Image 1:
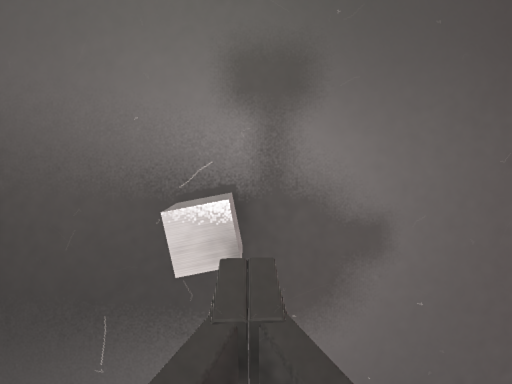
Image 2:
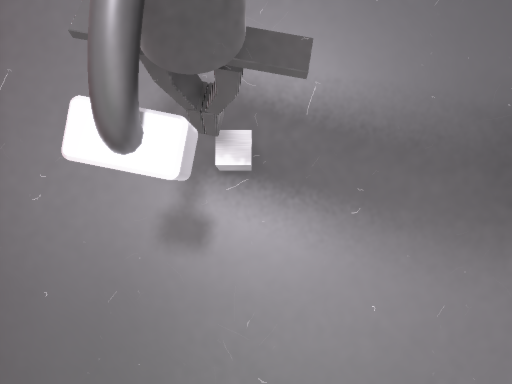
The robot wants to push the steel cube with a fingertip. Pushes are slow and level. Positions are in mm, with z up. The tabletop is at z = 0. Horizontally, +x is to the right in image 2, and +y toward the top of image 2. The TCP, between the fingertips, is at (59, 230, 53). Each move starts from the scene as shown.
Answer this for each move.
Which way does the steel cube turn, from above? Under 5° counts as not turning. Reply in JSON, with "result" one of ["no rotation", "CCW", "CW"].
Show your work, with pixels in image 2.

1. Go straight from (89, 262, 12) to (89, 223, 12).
Center of mass: (234, 151)
Path: (249, 101) to (248, 141)
Looking along the push, its line passes 13 mm left of the center of mass.
Pushing on the left turns it clockwise.
Answer: {"result": "CW"}

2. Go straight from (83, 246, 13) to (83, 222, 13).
Center of mass: (234, 151)
Path: (242, 117) to (242, 143)
Looking along the push, its line passes 7 mm left of the center of mass.
Pushing on the left turns it clockwise.
Answer: {"result": "CW"}

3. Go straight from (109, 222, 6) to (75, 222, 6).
Center of mass: (234, 151)
Path: (269, 144) to (233, 144)
Looking along the push, its line passes 9 mm right of the center of mass.
Pushing on the right turns it counterclockwise.
Answer: {"result": "CCW"}
